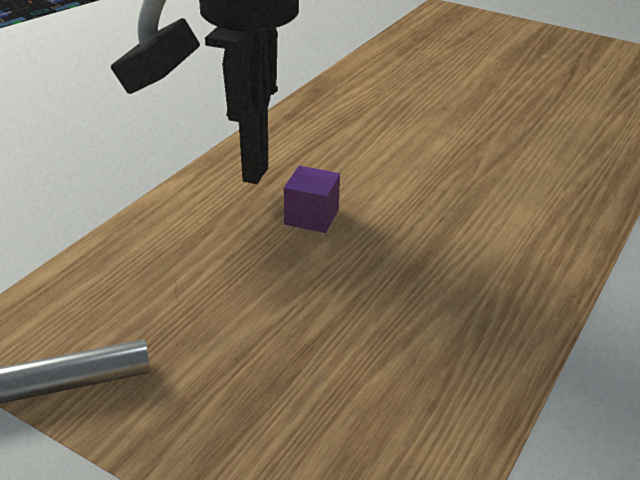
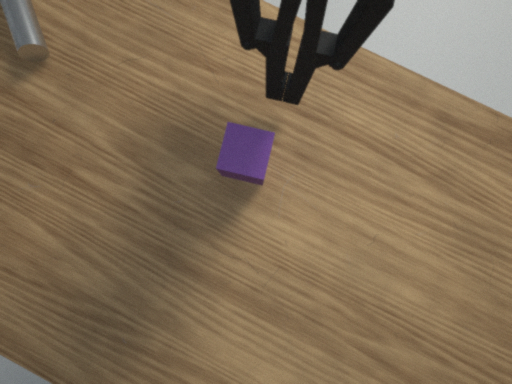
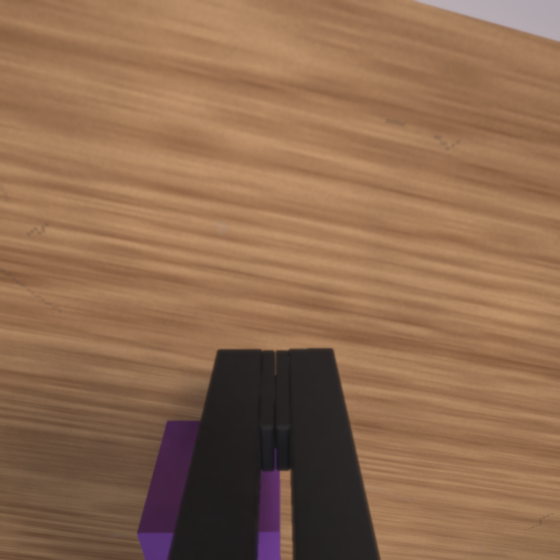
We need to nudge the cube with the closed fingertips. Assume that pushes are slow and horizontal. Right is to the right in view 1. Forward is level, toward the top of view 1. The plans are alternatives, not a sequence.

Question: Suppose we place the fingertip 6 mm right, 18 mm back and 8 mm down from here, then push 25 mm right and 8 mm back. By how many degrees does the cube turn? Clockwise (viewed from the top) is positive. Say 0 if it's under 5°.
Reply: 0

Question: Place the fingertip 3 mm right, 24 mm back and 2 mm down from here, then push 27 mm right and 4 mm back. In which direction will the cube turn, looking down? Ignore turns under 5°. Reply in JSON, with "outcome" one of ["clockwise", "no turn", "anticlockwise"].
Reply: {"outcome": "no turn"}

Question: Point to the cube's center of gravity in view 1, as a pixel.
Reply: (312, 198)

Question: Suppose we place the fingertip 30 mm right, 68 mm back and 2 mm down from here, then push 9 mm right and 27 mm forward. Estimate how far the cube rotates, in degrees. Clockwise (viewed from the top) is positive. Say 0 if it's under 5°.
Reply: 0

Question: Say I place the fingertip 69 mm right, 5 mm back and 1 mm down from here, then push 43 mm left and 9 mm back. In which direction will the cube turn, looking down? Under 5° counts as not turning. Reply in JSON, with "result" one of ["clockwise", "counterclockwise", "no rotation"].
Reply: {"result": "counterclockwise"}

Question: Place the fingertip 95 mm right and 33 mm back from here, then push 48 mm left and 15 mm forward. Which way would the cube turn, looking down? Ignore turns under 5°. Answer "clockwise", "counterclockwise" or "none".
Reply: counterclockwise
